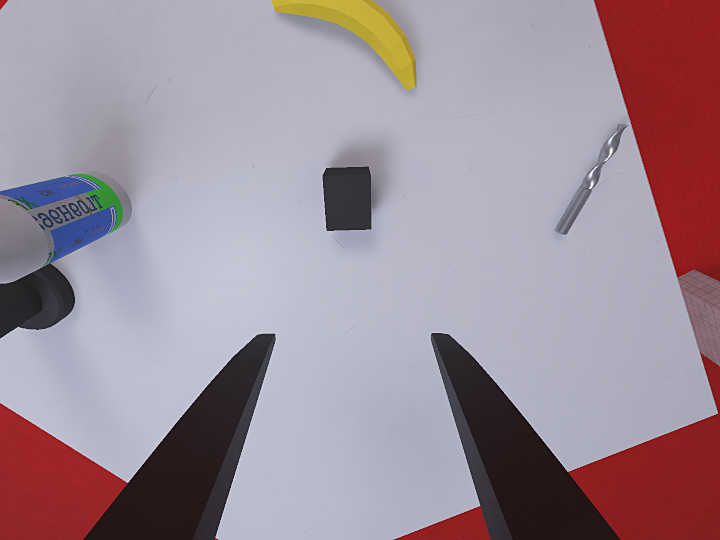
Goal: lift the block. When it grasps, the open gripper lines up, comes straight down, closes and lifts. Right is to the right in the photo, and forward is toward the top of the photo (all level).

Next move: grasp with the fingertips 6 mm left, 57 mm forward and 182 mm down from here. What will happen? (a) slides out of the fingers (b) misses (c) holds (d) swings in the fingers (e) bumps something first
b
